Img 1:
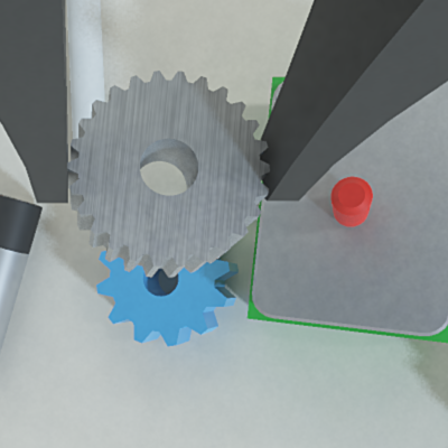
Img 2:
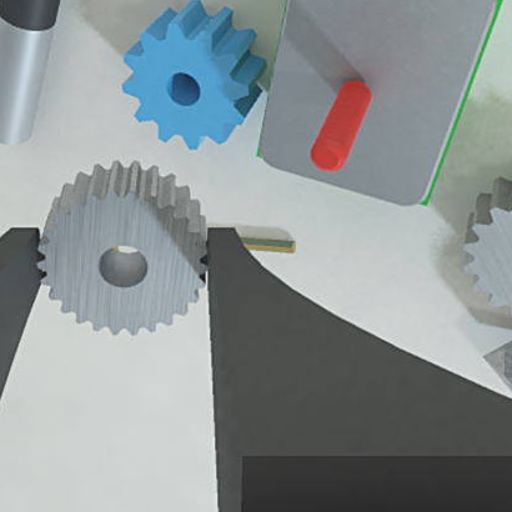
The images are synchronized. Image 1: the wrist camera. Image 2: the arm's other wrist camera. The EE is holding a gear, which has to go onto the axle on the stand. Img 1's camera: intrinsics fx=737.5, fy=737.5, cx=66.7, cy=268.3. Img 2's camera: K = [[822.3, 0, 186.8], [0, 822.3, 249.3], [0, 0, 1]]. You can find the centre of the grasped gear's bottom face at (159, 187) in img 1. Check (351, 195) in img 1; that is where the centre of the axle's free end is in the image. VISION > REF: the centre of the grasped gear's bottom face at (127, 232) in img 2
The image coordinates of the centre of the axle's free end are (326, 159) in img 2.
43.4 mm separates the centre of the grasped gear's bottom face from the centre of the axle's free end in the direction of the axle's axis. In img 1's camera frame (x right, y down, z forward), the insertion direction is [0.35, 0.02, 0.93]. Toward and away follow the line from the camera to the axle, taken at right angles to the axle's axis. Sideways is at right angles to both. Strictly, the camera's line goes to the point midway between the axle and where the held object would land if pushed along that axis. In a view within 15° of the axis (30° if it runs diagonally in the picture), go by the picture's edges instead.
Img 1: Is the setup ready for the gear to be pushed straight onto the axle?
No. Swing the gear's tail end 20 deg to the left and 7 deg toward the bottom of the picture, pivoting on its leading end. Move the gear 35.0 mm to the right and 1.9 mm toward the top of the picture. Then push it straight on.
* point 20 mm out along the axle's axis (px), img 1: (352, 184)
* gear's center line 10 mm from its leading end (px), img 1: (166, 173)
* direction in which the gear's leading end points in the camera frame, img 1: [0.01, 0.14, 0.99]
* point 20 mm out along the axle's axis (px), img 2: (307, 201)
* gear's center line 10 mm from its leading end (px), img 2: (124, 256)
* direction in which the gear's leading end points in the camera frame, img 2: [0.00, -0.52, 0.86]
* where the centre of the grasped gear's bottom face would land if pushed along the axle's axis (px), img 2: (193, 140)
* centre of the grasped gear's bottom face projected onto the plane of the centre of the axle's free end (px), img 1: (201, 209)
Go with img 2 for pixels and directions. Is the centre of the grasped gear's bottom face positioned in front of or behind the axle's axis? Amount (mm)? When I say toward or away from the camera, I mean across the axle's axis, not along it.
behind, 15.2 mm
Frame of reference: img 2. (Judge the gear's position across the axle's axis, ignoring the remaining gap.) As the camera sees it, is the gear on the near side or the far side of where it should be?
the far side
